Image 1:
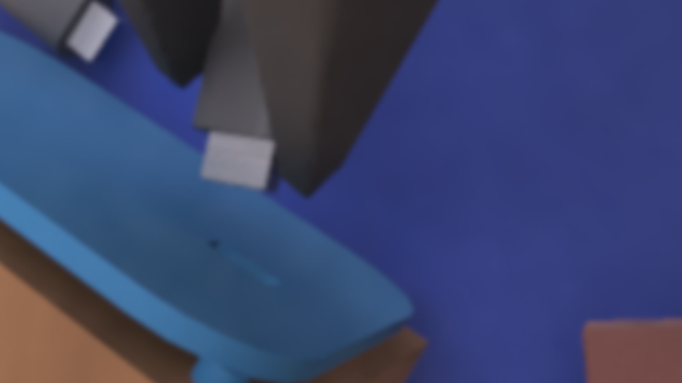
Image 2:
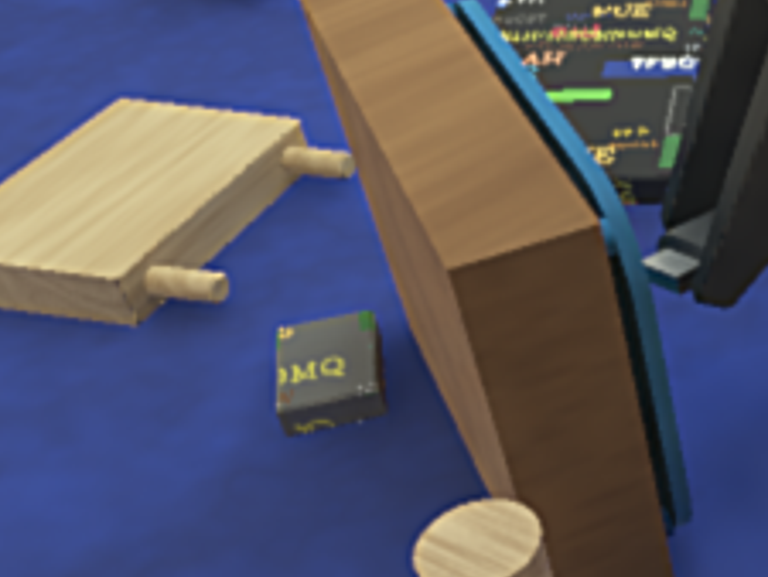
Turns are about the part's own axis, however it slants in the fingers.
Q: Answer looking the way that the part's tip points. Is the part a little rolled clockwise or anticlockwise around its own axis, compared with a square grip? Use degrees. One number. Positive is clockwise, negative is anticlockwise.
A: 11

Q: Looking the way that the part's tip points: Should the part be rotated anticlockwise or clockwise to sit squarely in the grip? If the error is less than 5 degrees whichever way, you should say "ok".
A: Anticlockwise

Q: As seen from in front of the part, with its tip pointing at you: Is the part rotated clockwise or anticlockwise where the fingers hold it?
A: Anticlockwise
